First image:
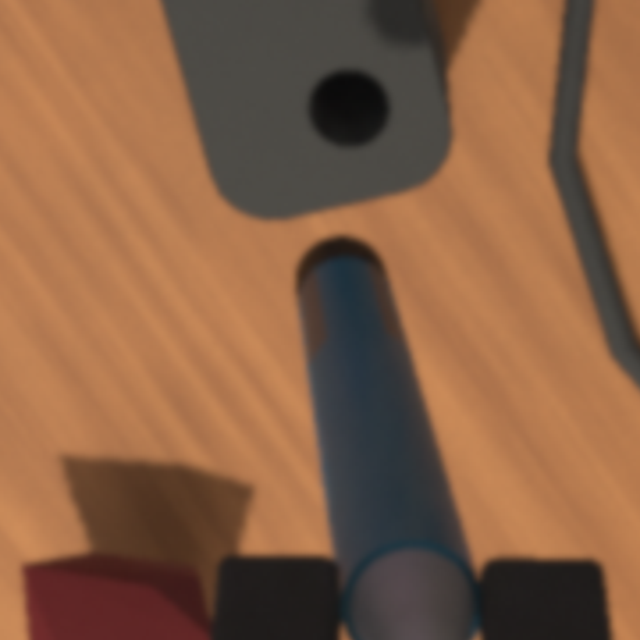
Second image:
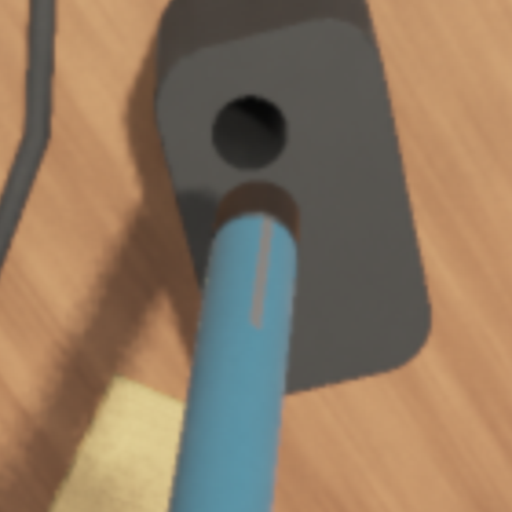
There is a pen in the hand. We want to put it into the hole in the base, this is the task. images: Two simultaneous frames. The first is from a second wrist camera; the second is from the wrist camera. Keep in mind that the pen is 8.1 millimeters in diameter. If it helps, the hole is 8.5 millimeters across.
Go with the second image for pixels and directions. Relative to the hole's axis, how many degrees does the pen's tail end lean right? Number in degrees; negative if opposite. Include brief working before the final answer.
Leading end at x=258, y=215
30 mm back along its center line: x=237, y=374
If it were straight, that would be at x=268, y=345
The difference has a component of 32.7 px left
At about 11.89 px/mm, that's 32.7 / 11.89 = 2.8 mm
Its tail end leans asin(2.8 / 30) = 5° that way, so its leading end points right
Answer: -5
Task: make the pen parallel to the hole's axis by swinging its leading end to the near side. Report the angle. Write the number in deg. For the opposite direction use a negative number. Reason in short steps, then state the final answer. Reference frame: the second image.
If it were straight, the pen would be seen about 21° from end-on
It's seen about 26° from end-on
Its tail end leans 26 - 21 = 5° to the far side, so its leading end points to the near side
Answer: -5
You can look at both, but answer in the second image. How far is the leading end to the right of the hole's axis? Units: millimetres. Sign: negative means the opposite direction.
0.3
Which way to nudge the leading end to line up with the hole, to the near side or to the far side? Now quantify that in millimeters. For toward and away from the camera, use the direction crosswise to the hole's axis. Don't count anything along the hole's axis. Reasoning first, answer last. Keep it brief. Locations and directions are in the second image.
The second image: leading end at x=258, y=215, hole at x=249, y=133
The first image: leading end at x=340, y=277, hole at x=349, y=108
Let g be the gap along the axis, d the offset away from the second image's camera, and s the offset to the right in the second image
s ≈ 0.3 mm
In the second image it looks 7.6 mm out along the axis: 0.32 g + 0.95 d = 7.6
In the first image it looks 14.7 mm out along the axis: 0.28 g - 0.95 d + 0.16 s = 14.7
Solving: g = 37.1 mm, d = -4.5 mm
Answer: Far side, 4.5 mm
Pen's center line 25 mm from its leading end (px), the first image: x=359, y=364
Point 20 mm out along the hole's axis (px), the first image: x=344, y=168
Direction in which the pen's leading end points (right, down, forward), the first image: [0.01, -0.18, 0.98]
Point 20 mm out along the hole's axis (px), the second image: x=254, y=197
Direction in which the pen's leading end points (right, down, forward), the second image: [0.10, -0.64, 0.76]
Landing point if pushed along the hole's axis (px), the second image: x=249, y=94
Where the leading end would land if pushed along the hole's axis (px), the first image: x=349, y=149
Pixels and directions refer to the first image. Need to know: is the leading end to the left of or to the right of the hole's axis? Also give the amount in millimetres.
Right, 0.4 mm
